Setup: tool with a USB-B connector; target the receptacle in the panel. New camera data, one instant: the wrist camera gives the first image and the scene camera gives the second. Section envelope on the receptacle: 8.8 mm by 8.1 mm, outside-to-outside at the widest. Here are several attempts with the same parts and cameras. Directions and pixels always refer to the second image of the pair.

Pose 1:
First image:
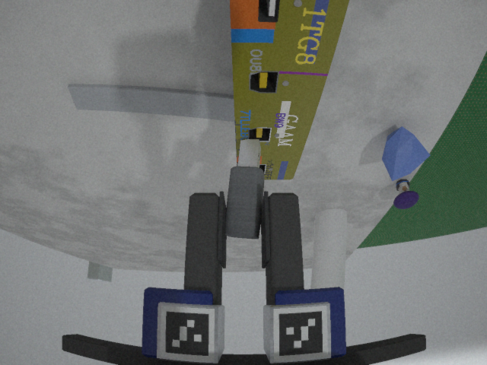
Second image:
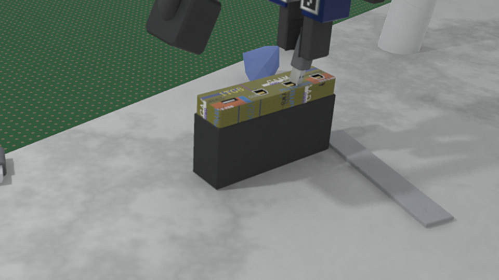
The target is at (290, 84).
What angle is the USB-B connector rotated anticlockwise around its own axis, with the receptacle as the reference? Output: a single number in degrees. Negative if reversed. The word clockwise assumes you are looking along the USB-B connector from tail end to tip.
7.7
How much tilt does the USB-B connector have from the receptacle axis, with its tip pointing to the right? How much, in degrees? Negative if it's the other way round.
-10.2
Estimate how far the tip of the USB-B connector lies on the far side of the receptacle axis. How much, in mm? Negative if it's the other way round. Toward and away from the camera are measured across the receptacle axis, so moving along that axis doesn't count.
-1
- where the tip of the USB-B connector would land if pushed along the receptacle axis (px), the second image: (295, 85)
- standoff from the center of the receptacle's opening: 3 mm

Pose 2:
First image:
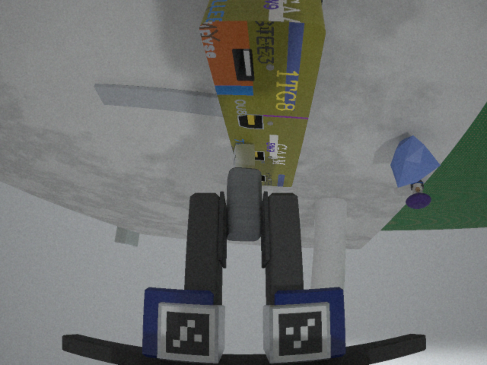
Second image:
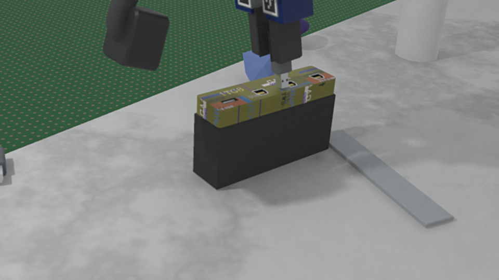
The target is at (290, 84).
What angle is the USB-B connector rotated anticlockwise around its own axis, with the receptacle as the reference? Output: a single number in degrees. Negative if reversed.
-13.7
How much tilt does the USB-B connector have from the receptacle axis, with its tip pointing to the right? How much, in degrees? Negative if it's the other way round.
9.0
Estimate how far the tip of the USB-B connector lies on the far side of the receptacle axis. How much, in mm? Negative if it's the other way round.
-10
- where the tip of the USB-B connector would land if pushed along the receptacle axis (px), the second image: (282, 88)
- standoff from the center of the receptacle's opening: 2 mm

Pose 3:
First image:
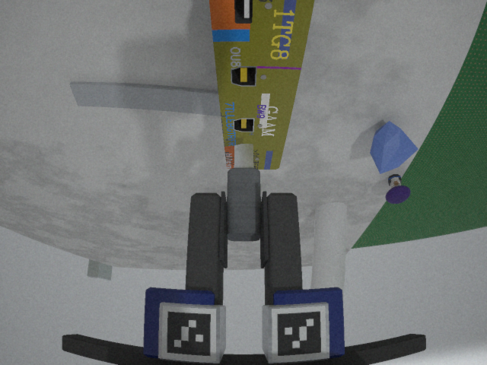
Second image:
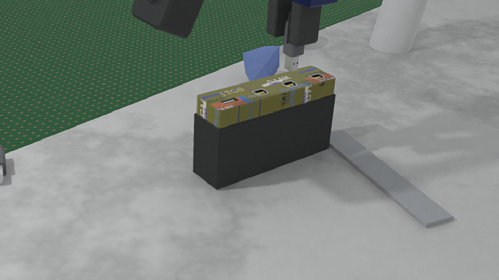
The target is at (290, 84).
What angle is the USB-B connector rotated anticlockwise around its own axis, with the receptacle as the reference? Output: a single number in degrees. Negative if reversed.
0.0
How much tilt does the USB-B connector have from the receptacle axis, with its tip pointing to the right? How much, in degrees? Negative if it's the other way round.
0.0
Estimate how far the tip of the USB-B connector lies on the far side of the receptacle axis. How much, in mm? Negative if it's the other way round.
0
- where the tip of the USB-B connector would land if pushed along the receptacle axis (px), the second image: (290, 84)
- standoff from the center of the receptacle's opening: 12 mm

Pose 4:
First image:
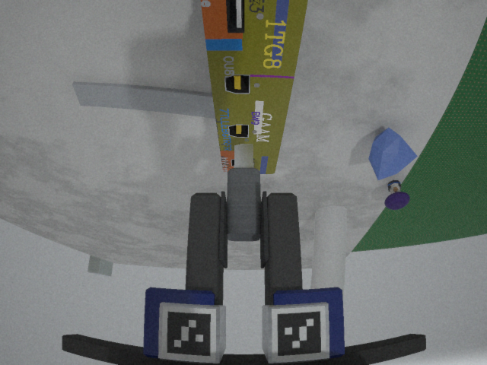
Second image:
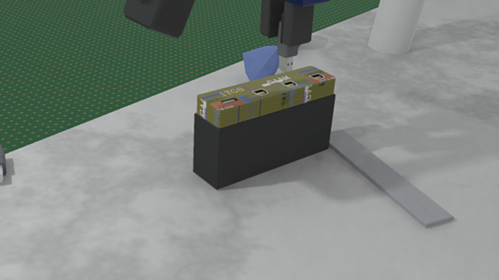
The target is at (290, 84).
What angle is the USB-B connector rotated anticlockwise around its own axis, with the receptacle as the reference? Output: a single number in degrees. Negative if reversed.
0.0
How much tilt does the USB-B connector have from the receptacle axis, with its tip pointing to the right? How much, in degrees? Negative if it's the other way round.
1.2
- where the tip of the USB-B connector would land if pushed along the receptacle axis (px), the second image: (284, 83)
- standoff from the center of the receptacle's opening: 11 mm
